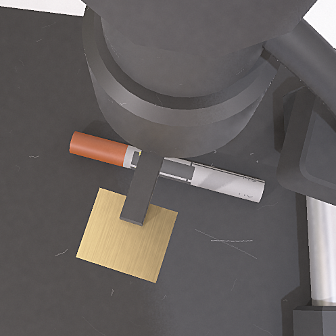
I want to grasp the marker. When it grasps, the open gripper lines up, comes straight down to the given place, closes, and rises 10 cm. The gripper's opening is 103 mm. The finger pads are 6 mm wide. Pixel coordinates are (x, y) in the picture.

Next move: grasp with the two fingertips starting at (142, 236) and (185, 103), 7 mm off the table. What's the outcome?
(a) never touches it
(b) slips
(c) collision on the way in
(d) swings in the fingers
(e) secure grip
e
